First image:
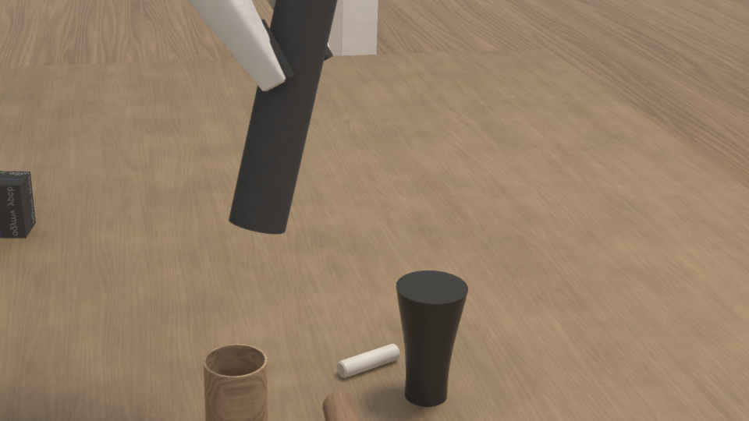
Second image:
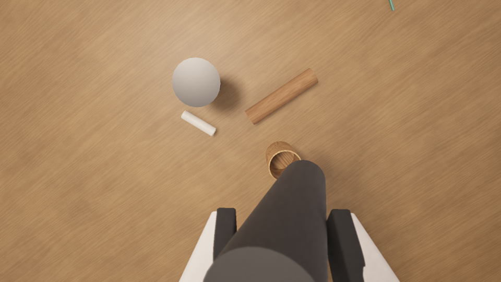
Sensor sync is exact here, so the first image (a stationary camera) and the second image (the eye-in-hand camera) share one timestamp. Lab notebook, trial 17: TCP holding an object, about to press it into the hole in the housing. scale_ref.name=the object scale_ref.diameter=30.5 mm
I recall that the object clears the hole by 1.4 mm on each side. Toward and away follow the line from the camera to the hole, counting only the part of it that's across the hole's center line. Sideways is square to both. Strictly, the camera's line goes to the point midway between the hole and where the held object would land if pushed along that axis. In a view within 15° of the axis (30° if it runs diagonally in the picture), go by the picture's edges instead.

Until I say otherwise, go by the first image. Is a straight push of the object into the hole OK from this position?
No. Swing the object's back end 13.0 deg to the left and 11.2 deg nearer to the camera, pivoting on its tip. Move the object 1.3 cm to the left and 0.8 cm further from the camera. Then push it straight in.
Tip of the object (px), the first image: (257, 225)
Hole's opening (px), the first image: (235, 360)
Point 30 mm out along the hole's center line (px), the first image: (234, 313)
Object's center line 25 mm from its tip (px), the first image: (267, 179)
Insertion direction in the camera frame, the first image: [-0.03, 0.92, 0.40]
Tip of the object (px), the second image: (303, 181)
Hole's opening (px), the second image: (285, 166)
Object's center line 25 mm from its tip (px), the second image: (300, 190)
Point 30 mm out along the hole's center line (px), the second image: (289, 175)
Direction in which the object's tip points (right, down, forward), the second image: [0.28, -0.08, 0.96]
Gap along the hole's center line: 8.7 cm
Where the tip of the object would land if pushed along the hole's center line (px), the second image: (286, 152)
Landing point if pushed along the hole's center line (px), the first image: (259, 367)
